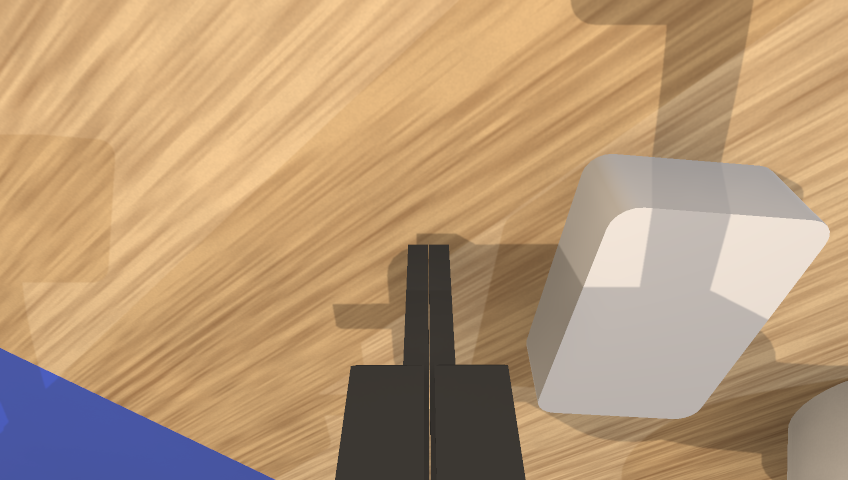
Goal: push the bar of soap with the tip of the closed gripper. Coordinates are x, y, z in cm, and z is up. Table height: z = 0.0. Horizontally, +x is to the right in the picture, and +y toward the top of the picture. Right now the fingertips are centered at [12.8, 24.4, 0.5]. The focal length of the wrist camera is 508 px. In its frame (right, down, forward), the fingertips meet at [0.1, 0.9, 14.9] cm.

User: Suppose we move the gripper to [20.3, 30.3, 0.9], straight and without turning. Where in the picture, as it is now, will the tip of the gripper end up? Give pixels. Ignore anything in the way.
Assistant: [776, 80]

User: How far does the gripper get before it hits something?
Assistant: About 4.3 cm
